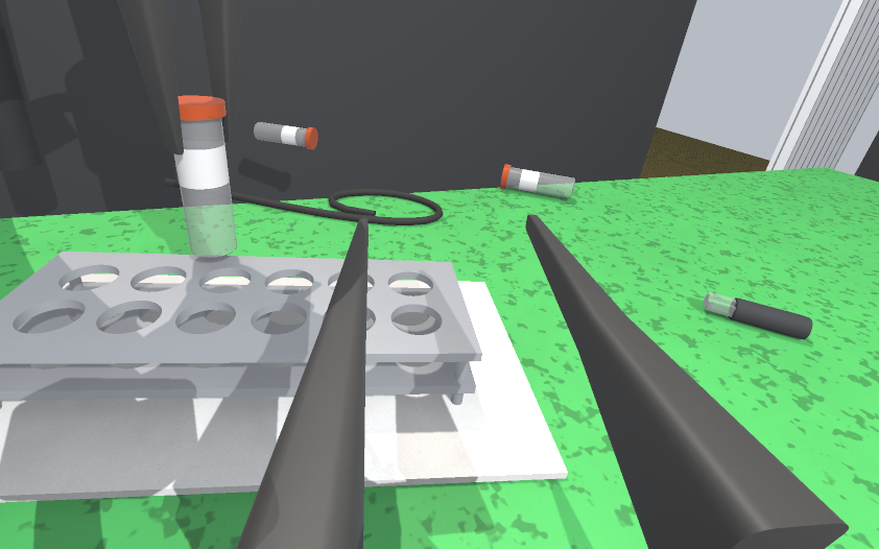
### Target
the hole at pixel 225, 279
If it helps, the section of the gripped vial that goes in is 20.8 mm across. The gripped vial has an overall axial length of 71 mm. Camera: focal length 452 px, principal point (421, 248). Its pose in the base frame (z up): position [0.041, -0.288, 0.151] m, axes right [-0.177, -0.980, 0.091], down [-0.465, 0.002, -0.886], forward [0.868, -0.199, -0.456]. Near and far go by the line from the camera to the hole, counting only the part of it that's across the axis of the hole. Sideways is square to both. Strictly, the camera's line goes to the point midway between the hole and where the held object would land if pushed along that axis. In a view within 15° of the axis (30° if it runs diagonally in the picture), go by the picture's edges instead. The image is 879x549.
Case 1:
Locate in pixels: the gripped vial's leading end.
(214, 249)
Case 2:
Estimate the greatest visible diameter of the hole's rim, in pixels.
52
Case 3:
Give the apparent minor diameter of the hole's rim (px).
24
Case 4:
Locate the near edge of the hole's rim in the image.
(227, 292)
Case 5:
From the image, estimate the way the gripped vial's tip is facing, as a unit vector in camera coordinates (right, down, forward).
[-0.07, 0.89, 0.45]
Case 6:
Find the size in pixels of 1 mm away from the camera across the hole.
1.1
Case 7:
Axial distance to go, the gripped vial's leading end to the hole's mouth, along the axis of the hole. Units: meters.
0.0057 m
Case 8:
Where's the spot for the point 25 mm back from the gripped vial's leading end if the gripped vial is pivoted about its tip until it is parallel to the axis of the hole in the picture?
(208, 202)
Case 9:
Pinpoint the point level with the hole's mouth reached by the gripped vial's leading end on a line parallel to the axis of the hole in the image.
(216, 259)
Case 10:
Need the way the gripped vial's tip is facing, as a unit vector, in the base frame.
[-0.01, -0.02, -1.00]
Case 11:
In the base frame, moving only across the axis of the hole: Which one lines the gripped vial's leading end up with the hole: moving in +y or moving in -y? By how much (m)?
0.0080 m -y
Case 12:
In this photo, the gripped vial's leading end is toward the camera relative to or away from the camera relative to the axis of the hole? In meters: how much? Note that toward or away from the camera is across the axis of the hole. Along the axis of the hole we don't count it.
0.0209 m away
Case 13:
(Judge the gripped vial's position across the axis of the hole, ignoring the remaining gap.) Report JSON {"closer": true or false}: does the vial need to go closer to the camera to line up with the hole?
{"closer": true}
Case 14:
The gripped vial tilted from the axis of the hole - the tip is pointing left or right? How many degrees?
0.7° right
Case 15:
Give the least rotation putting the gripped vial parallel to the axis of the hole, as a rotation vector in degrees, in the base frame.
[1, -1, 0]
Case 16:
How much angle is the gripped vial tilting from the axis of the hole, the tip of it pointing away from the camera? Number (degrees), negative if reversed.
-1.1
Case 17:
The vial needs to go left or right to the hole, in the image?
Right
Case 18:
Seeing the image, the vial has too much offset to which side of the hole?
The left
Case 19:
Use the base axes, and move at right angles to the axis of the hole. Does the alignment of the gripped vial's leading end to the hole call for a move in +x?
no
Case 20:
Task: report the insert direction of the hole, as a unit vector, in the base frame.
[0.00, 0.00, -1.00]
